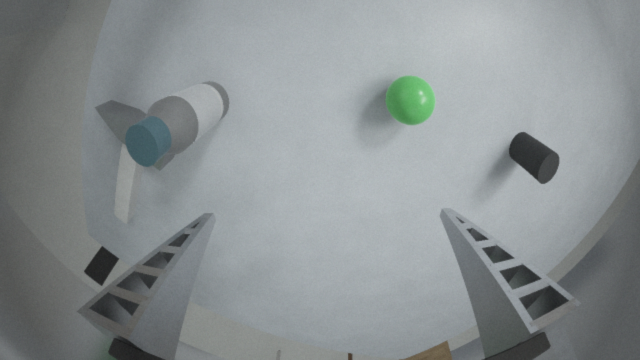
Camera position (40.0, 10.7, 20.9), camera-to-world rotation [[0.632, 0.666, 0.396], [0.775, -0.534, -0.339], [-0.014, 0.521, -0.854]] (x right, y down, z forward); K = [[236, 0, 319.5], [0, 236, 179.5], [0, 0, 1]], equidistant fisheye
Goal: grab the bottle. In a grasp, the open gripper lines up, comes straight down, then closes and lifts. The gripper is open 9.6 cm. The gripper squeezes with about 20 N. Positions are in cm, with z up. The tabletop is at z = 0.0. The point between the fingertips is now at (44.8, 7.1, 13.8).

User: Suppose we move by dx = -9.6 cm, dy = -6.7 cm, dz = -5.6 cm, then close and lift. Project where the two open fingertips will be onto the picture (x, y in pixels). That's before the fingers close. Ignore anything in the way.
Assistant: (111, 125) and (214, 105)

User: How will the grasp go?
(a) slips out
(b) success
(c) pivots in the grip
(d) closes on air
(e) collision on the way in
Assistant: a

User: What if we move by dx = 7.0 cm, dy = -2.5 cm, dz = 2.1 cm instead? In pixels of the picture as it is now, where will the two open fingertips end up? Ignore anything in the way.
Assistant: (284, 334) and (447, 321)

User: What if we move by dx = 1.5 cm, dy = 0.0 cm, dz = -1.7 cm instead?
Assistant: (250, 213) and (437, 208)

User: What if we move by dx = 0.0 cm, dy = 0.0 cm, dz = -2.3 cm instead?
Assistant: (231, 187) and (423, 183)

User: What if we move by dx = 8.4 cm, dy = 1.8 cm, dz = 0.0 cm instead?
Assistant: (360, 291) and (498, 270)
